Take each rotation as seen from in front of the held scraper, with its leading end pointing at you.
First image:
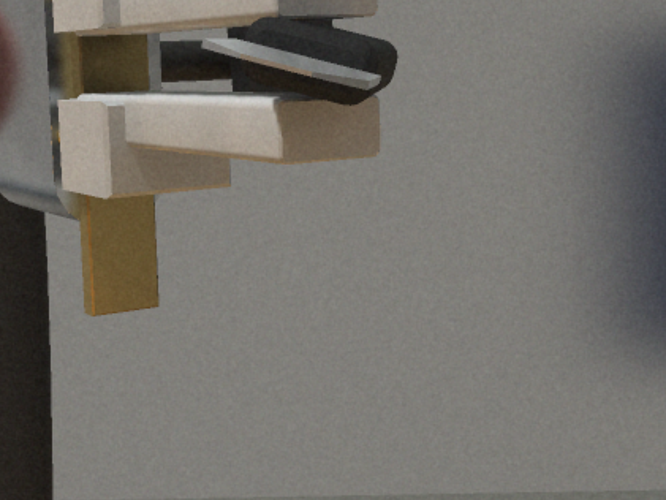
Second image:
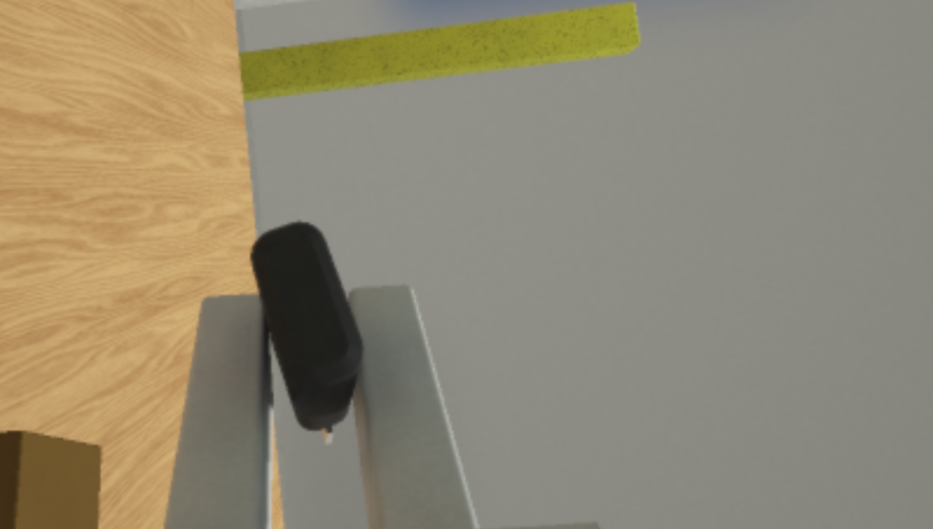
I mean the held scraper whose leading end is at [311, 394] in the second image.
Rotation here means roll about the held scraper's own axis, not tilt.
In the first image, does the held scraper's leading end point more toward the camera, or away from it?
Toward

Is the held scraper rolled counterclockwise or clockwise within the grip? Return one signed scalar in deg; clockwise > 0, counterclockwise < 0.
16
